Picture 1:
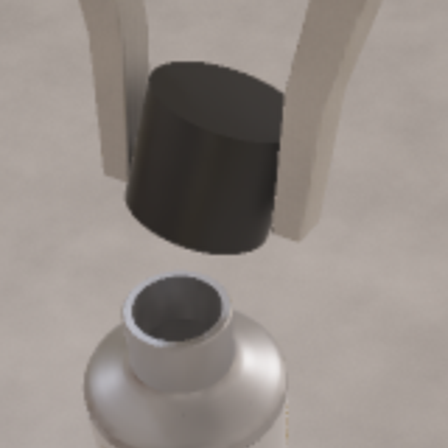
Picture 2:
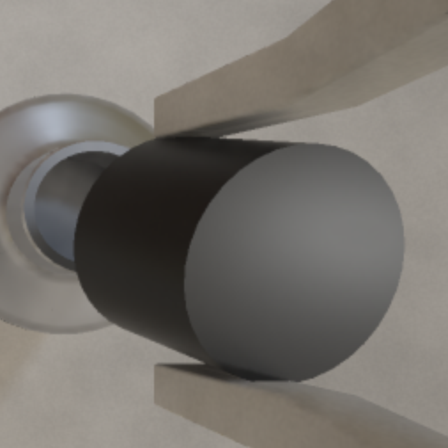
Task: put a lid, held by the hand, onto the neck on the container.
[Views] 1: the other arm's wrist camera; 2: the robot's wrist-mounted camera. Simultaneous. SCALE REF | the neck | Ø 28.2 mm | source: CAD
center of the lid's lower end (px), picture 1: [197, 212]
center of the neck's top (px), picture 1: [176, 308]
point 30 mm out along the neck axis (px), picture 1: [165, 210]
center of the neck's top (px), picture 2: [93, 207]
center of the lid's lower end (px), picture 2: [165, 237]
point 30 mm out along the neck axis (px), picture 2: [146, 197]
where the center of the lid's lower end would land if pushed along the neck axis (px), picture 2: [110, 240]
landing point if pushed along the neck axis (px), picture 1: [205, 308]

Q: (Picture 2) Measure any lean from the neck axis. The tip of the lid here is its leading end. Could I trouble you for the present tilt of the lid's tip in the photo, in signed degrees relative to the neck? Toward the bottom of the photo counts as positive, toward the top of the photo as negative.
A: -12°

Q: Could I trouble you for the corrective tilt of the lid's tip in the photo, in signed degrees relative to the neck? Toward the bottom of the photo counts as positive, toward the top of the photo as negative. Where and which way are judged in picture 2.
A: +12°

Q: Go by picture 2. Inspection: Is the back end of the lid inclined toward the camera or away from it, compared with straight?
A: The back end is inclined 17° away from the camera.

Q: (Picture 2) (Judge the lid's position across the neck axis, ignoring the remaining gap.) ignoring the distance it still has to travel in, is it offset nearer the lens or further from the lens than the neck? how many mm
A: further from the lens, 2.3 mm
